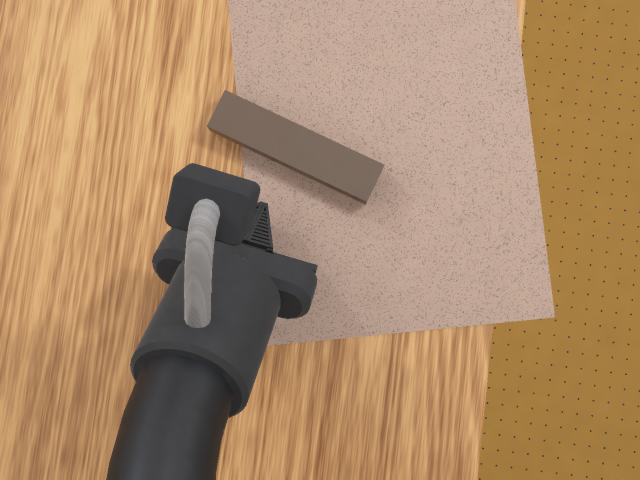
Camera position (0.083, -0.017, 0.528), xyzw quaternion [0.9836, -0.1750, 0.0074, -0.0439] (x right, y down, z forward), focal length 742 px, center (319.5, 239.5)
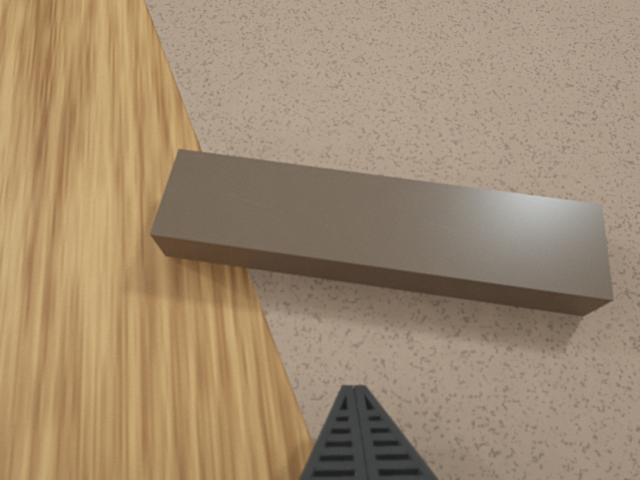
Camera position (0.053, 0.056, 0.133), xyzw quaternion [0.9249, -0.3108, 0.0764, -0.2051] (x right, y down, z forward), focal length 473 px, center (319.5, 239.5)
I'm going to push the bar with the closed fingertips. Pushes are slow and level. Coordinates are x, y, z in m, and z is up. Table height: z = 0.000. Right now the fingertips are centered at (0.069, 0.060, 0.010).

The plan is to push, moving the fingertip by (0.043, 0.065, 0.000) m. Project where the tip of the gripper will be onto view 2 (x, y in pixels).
(328, 147)

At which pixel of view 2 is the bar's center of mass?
(377, 231)

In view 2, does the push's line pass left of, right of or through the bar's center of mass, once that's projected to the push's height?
Left of it

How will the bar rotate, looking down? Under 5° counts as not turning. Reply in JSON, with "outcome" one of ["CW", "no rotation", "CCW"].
{"outcome": "CW"}
